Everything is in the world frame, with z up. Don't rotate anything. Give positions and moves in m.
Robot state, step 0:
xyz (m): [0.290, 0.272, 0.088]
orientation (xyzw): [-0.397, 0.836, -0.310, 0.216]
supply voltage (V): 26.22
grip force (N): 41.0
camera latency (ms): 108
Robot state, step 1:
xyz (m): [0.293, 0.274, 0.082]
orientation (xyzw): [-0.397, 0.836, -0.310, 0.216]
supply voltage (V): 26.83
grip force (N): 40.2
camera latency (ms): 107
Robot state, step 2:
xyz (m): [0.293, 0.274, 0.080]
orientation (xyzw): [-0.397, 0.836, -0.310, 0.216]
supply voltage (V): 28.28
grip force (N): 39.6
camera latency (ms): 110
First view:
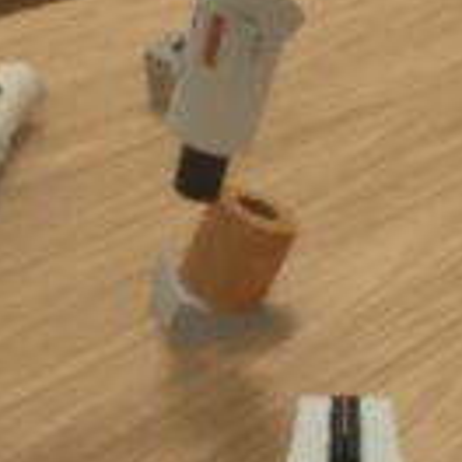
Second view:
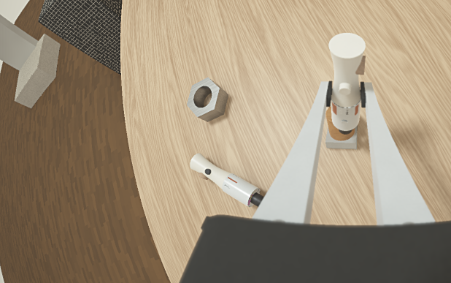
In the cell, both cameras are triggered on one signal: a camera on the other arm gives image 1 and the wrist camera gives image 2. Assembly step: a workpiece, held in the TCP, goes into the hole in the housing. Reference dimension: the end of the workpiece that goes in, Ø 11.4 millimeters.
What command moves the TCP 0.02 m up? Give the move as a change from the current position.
[0.000, 0.000, 0.020]
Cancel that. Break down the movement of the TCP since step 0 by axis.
[0.003, 0.002, -0.008]
